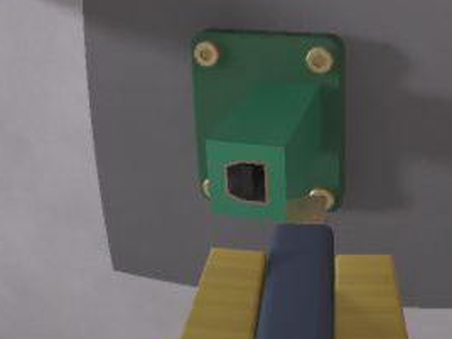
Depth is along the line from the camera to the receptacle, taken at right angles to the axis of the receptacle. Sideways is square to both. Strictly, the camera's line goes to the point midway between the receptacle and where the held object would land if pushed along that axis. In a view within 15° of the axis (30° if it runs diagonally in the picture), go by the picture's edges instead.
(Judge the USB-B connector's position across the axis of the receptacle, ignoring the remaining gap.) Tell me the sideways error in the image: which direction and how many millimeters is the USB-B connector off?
Right, 13.1 mm
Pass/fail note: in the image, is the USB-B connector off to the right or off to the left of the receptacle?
Off to the right
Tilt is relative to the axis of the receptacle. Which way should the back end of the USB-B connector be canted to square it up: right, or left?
It should be canted left.
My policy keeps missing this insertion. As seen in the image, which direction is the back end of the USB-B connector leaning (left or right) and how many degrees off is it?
Right, 9 degrees
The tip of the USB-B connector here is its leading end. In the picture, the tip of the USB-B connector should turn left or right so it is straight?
right
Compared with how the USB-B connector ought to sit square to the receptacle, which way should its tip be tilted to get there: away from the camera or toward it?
Away from the camera
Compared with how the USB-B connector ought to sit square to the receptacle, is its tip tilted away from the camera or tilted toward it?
Toward it
